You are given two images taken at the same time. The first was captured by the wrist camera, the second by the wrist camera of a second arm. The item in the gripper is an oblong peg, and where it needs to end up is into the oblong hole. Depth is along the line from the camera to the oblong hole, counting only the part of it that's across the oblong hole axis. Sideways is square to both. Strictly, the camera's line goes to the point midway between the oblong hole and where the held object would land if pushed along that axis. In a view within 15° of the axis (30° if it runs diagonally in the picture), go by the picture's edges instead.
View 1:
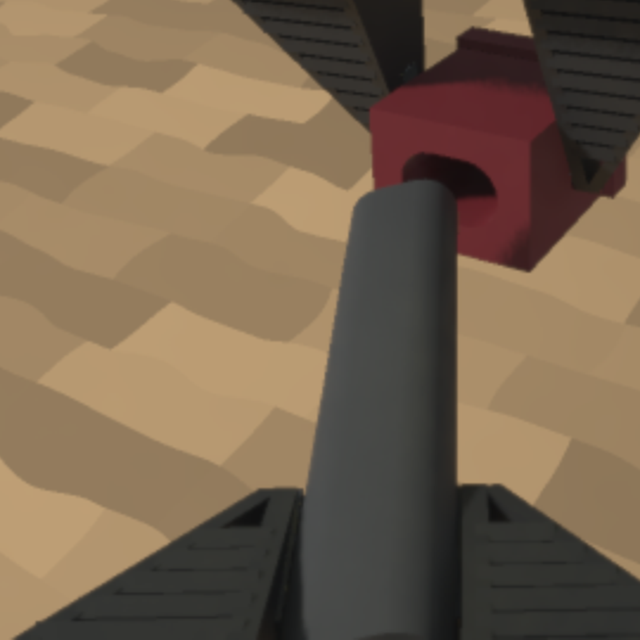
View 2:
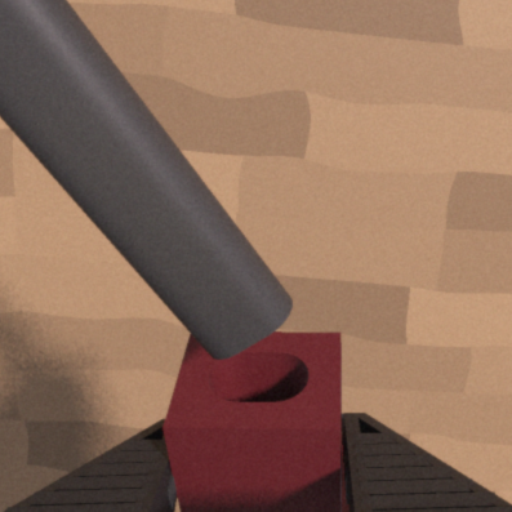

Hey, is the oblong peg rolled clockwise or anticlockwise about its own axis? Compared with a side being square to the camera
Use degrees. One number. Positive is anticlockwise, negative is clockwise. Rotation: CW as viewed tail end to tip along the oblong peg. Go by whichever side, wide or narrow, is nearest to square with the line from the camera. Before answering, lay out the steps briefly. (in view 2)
Across its tip, its midline runs from [209, 349] to [292, 301]
Square to the camera, that would run from [211, 358] to [288, 293]
So it's rolled about 18° clockwise
Final answer: -18

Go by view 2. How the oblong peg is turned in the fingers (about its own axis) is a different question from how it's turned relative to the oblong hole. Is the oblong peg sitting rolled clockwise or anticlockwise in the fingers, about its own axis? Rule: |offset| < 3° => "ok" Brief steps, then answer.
Across its tip, its midline runs from [209, 349] to [292, 301]
Square in the fingers, that would run from [210, 342] to [292, 307]
So it's rolled about 13° anticlockwise
Final answer: anticlockwise

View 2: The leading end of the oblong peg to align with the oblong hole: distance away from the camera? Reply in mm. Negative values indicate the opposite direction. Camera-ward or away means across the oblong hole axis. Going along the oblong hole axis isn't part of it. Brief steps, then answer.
View 2: tip at [250, 325], oblong hole at [258, 376]
View 1: tip at [404, 214], oblong hole at [448, 189]
Let g be the gap along the axis, d the offset away from view 2's camera, and s the offset to the right in view 2
s ≈ -0.7 mm
In view 2 it looks 8.7 mm out along the axis: 0.7 g + 0.71 d = 8.7
In view 1 it looks -1.6 mm across the axis (down is positive): 0.81 d - 0.58 s = -1.6
Solving: g = 14.9 mm, d = -2.5 mm
Final answer: 2.5

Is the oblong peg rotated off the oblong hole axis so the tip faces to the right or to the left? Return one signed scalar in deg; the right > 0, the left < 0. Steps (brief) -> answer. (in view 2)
Tip at [250, 325]
50 mm back along its center line: [59, 91]
If it were straight, that would be at [223, 48]
The difference has a component of 172.9 px to the left
At about 7.33 px/mm, that's 172.9 / 7.33 = 23.6 mm
Its tail end leans asin(23.6 / 50) = 28° that way, so its tip points to the right
Final answer: 28

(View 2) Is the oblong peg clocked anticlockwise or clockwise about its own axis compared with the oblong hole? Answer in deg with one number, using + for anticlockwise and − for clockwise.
13

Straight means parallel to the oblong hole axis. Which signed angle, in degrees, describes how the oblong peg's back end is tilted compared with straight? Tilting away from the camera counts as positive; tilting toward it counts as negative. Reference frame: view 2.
+5°

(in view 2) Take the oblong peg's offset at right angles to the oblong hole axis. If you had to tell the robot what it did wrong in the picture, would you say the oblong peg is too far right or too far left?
I'd say it's too far left.

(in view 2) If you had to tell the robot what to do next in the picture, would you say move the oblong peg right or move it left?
I'd say move it right.
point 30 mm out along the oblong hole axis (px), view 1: [353, 271]
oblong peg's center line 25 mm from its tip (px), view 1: [397, 298]
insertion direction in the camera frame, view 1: [0.47, -0.34, 0.82]
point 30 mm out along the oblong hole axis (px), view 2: [246, 246]
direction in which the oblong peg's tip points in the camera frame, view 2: [0.50, 0.75, 0.44]
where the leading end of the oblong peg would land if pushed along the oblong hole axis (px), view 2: [256, 386]
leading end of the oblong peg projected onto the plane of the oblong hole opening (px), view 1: [449, 177]
